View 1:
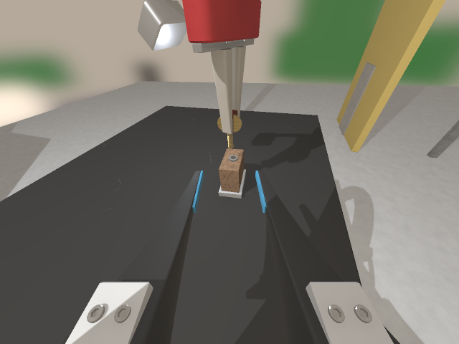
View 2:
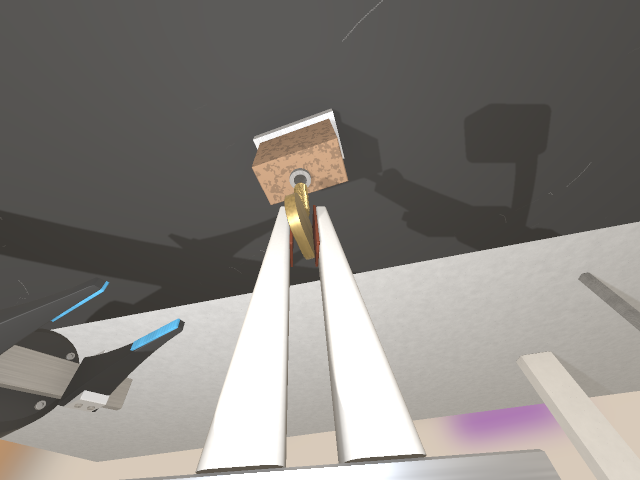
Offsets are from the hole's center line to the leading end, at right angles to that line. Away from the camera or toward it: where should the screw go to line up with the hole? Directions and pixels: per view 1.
Toward it
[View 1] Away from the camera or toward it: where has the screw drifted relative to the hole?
Away from it
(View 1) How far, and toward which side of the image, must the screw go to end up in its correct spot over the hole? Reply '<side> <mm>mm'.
right 3mm
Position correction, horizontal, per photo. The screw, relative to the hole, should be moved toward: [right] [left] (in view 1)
Right
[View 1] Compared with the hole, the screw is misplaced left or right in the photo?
Left
